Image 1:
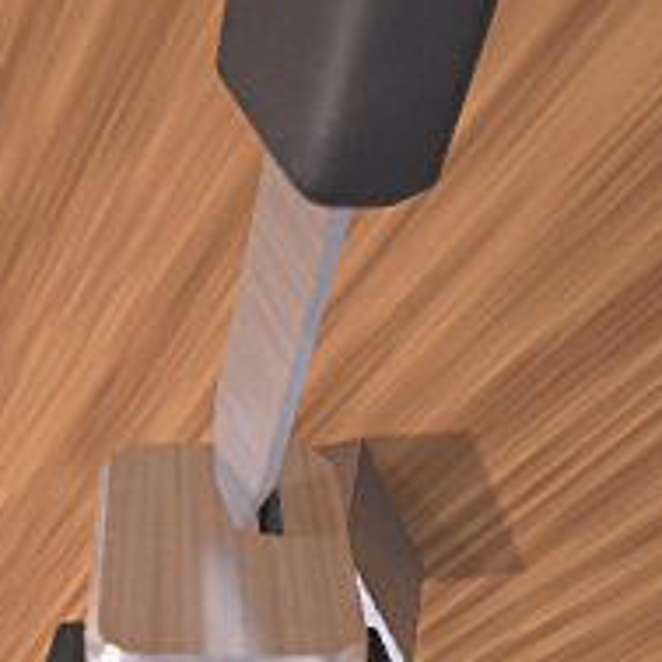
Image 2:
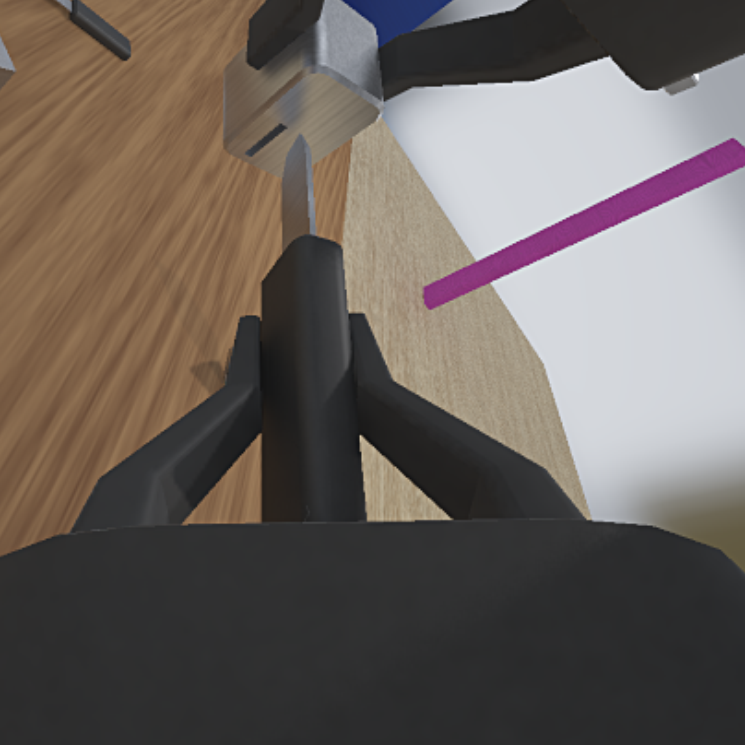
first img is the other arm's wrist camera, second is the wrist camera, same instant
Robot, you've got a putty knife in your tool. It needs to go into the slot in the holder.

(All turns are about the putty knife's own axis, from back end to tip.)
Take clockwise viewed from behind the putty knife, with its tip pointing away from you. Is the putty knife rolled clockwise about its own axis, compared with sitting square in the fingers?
Yes
